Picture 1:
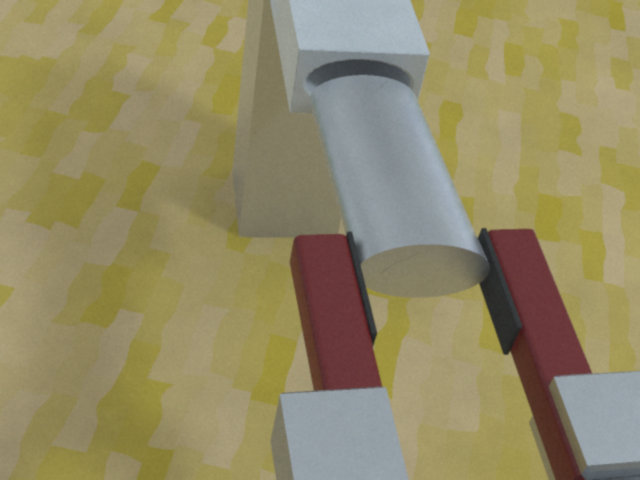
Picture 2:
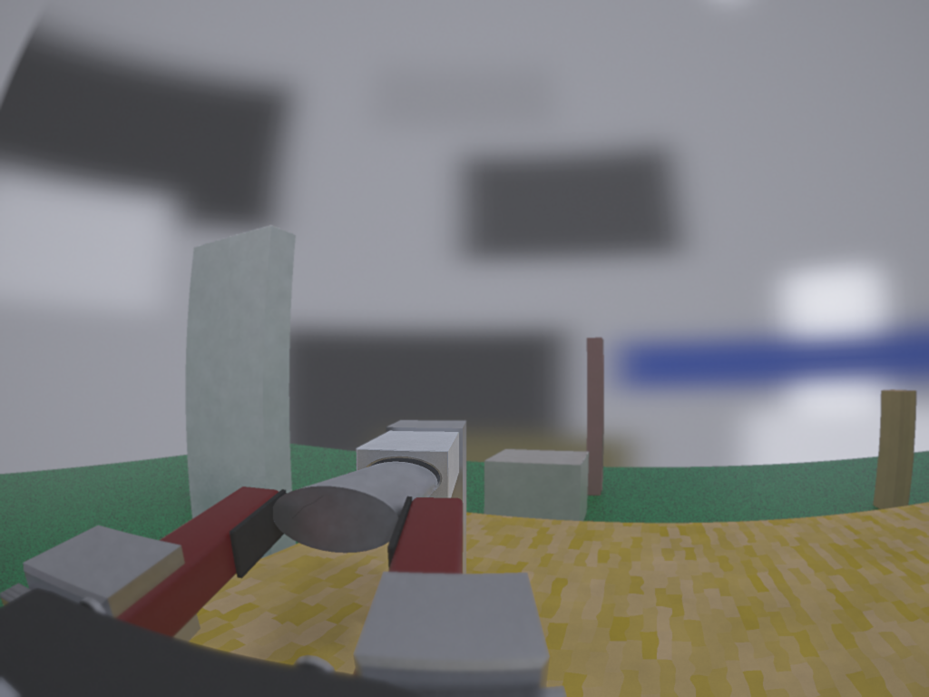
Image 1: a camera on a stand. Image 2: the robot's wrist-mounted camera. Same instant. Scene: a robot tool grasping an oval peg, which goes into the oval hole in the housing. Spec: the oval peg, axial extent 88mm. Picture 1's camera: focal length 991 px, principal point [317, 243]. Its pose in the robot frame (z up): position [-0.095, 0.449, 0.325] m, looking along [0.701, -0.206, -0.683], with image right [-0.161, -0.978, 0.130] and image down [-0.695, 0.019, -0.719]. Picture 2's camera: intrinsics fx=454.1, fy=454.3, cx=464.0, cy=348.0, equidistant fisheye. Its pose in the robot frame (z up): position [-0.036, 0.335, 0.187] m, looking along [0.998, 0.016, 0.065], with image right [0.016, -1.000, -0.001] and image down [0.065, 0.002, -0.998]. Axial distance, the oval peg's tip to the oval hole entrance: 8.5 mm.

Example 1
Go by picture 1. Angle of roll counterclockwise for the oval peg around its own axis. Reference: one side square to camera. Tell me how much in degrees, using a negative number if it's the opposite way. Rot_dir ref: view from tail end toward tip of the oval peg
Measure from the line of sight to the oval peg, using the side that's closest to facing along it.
-25
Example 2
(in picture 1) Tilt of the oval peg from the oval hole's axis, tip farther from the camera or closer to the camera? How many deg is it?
Farther, 6°
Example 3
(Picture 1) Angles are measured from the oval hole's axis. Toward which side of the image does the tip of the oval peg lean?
Left
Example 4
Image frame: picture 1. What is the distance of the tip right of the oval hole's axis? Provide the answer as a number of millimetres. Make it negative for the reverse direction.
0.0
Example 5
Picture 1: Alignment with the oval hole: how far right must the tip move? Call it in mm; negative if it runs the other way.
0.0
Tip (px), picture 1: [363, 99]
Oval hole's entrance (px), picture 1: [359, 84]
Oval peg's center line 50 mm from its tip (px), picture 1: [394, 187]
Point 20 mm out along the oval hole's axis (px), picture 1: [368, 121]
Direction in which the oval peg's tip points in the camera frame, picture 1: [-0.14, -0.61, 0.78]
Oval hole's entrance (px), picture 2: [401, 477]
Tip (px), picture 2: [398, 481]
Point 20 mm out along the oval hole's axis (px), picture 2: [392, 487]
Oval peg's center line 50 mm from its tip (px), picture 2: [369, 498]
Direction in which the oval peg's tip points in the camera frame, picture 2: [0.05, 0.17, 0.98]
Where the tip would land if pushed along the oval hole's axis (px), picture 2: [401, 477]
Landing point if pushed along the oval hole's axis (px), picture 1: [359, 84]
